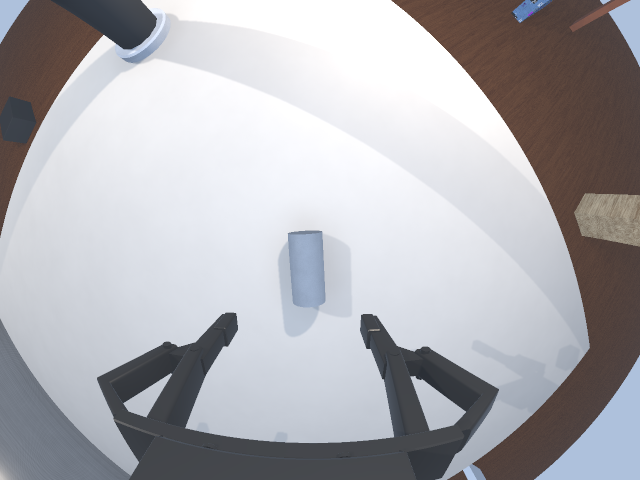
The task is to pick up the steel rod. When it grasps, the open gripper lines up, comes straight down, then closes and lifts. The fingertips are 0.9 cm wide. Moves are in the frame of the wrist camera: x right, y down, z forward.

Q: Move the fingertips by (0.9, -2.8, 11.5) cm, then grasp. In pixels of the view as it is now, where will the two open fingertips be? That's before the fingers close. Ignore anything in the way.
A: (279, 261) and (352, 262)

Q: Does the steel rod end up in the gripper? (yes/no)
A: yes

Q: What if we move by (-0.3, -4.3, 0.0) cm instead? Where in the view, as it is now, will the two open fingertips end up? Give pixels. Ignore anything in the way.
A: (229, 251) and (356, 251)

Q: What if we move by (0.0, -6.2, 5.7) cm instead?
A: (257, 225) and (350, 225)

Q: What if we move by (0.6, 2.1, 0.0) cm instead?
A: (248, 352) and (368, 353)

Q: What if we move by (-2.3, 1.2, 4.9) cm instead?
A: (229, 315) and (321, 317)

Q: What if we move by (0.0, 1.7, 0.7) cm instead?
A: (242, 343) and (357, 344)

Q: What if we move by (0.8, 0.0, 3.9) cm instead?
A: (263, 306) and (362, 306)

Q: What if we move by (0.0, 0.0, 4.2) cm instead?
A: (253, 305) and (352, 306)

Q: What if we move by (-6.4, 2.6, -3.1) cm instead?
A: (132, 364) and (244, 384)
